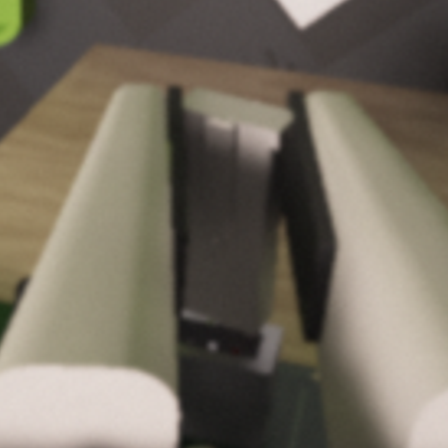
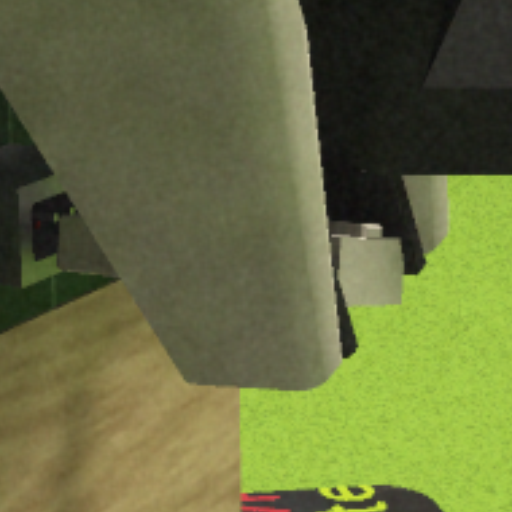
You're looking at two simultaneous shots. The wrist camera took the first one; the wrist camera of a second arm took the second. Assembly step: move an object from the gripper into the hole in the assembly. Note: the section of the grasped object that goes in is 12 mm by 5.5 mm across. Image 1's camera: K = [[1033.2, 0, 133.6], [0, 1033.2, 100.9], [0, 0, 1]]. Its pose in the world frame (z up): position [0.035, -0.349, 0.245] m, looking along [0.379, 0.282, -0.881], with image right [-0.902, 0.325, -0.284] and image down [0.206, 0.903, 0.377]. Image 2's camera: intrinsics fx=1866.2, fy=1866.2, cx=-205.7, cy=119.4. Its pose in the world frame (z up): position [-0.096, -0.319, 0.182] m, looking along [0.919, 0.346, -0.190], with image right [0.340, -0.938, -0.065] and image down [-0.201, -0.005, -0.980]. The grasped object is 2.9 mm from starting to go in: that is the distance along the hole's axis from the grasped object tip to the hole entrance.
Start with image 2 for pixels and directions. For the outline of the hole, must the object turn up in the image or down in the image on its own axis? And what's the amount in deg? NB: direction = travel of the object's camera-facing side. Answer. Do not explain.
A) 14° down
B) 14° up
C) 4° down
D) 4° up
A
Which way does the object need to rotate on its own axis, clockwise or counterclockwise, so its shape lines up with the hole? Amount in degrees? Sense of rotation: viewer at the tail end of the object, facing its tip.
counterclockwise, 14°
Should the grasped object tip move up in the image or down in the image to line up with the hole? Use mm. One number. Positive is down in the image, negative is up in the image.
-2
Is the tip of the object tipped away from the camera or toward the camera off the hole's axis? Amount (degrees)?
0°
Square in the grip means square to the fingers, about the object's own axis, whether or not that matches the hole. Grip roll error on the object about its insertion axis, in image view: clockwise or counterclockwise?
clockwise
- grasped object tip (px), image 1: [222, 311]
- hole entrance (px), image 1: [214, 336]
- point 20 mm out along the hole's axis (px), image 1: [225, 202]
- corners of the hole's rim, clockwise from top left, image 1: [173, 314], [265, 333], [257, 360], [162, 340]
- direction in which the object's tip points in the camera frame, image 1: [-0.01, 0.90, 0.43]
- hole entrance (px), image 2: [68, 219]
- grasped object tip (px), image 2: [89, 242]
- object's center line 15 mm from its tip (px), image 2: [226, 256]
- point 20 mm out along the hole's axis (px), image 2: [248, 244]
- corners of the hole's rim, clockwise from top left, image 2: [30, 204], [101, 177], [103, 234], [33, 263]
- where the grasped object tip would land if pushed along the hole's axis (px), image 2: [65, 238]
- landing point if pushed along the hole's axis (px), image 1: [221, 329]
